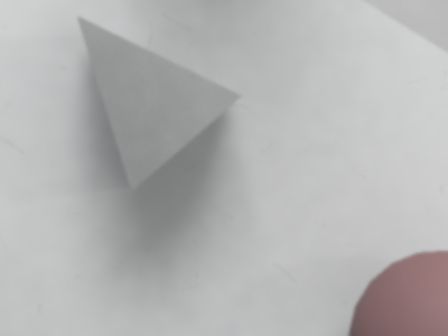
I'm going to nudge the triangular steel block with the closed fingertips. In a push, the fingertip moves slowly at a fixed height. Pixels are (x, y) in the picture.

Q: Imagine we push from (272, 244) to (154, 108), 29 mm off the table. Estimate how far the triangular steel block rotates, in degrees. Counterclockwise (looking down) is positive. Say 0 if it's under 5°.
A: 0
